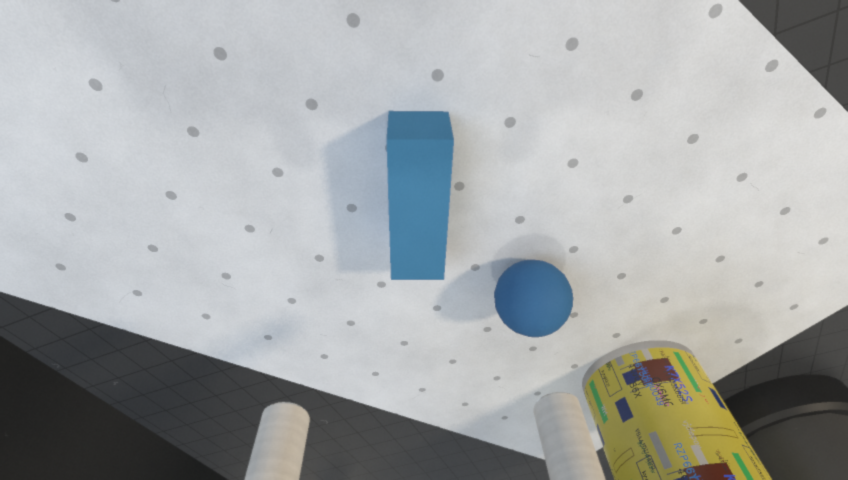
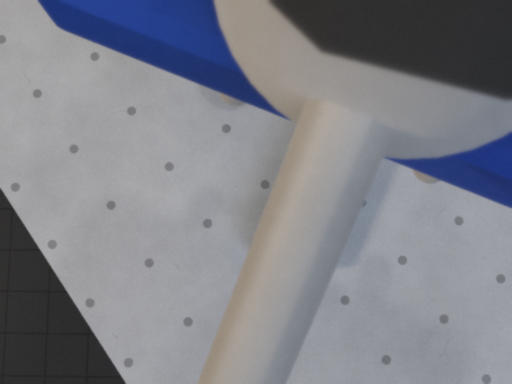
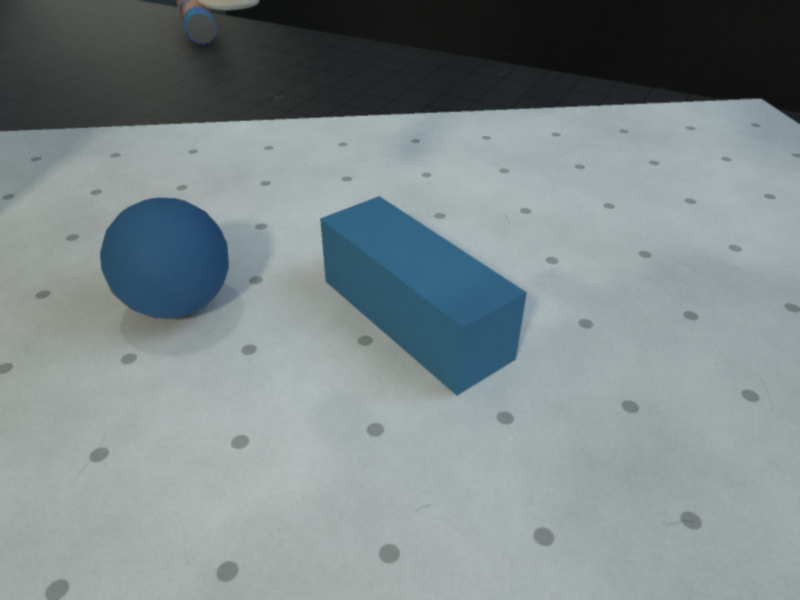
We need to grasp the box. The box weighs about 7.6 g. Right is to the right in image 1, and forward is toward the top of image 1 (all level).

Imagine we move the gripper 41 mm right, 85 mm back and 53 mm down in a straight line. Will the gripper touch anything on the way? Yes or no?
No
